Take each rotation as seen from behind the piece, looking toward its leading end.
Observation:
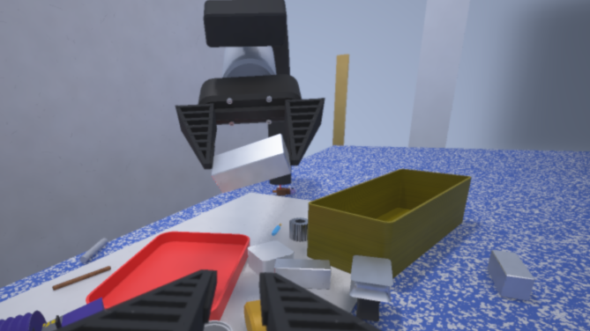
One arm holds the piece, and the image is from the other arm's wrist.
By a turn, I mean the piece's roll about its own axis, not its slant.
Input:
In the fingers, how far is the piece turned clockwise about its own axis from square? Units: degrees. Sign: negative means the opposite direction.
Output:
18.8
